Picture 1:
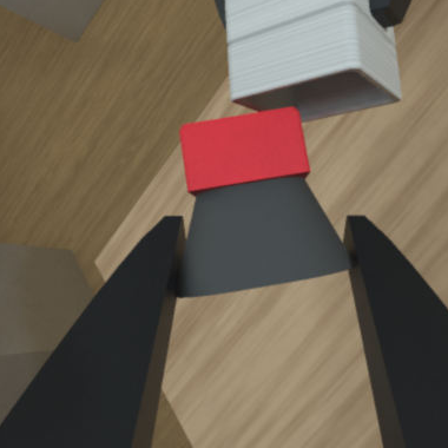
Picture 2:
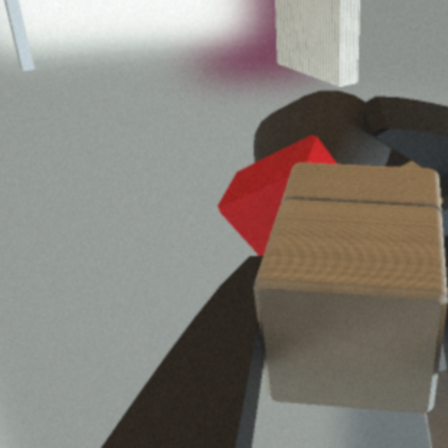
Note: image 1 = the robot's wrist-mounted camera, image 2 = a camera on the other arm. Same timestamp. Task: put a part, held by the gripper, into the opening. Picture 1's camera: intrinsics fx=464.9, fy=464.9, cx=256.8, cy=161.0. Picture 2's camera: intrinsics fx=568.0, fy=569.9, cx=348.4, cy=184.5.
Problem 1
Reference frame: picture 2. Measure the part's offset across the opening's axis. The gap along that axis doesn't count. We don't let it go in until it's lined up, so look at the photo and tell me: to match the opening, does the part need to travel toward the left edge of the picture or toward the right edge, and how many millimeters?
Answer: Toward the right edge, 19 mm
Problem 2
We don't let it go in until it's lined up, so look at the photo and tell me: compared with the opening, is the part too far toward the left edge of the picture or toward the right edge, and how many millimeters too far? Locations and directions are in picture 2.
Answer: Toward the left edge, 19 mm
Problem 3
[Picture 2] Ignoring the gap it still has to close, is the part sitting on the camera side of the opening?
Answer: No
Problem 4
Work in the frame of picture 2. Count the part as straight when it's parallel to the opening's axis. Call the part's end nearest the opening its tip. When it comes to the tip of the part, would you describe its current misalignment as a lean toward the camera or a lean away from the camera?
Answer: Away
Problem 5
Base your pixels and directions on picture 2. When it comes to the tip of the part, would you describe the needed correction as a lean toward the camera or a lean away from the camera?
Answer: Toward
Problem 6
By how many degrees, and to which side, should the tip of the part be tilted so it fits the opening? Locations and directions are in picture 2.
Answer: 4° to the right
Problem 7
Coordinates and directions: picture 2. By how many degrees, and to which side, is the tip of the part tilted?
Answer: 4° to the left
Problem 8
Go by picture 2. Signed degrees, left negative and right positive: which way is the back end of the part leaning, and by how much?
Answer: +4°
